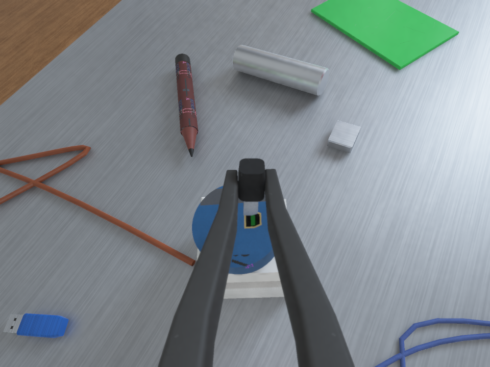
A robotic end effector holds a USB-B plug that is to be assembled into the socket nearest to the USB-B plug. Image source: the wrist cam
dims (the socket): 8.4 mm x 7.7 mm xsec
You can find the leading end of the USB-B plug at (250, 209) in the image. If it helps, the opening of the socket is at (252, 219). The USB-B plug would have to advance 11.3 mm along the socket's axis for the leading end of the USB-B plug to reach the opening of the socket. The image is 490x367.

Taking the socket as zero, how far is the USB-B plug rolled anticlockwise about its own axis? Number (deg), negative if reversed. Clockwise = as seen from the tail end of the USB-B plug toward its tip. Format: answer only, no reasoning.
1
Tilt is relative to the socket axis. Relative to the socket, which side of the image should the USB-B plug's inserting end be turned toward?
Right
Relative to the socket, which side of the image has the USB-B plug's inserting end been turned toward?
Left
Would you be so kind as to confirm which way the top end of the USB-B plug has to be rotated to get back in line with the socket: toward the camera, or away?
Toward
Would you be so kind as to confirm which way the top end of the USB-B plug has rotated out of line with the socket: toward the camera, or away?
Away
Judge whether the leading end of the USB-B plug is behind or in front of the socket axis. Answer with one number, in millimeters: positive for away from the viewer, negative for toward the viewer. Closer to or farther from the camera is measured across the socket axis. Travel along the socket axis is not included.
1
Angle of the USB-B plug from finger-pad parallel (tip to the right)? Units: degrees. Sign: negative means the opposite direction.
-2
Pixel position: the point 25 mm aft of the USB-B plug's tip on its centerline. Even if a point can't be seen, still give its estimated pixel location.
(251, 173)
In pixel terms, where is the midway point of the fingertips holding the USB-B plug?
(251, 181)
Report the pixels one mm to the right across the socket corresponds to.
1.8
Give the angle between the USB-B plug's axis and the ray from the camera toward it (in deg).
43°
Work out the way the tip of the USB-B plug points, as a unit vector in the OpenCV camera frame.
[-0.01, 0.74, 0.67]
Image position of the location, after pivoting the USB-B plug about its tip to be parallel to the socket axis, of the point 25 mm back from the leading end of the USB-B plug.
(244, 186)
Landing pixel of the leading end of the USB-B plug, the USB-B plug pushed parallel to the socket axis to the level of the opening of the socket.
(252, 218)
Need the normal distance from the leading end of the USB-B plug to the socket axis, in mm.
1 mm
